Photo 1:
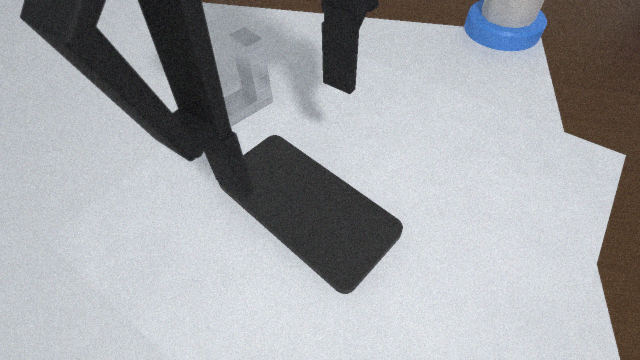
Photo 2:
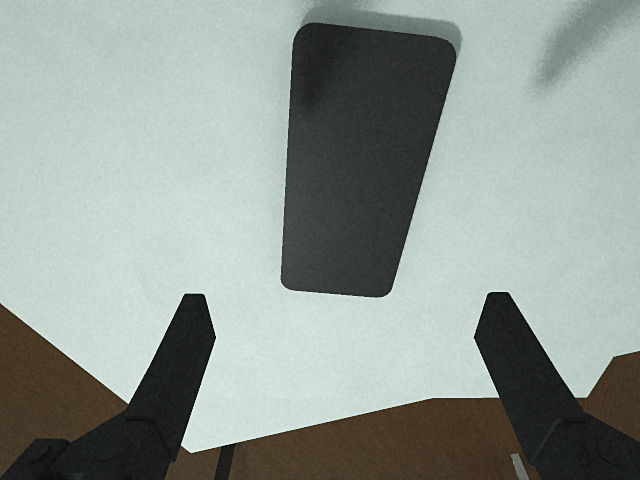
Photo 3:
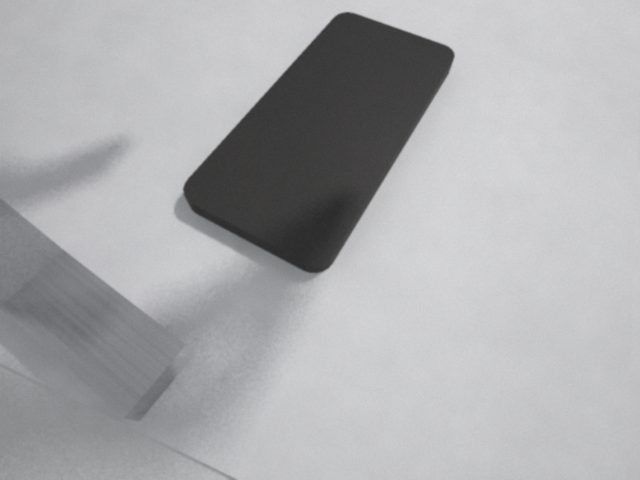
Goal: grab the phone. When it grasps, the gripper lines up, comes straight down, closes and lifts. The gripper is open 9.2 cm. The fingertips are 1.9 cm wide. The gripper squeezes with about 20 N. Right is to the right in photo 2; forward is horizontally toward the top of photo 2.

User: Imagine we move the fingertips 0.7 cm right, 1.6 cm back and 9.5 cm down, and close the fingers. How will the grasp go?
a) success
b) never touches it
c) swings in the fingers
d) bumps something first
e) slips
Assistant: a
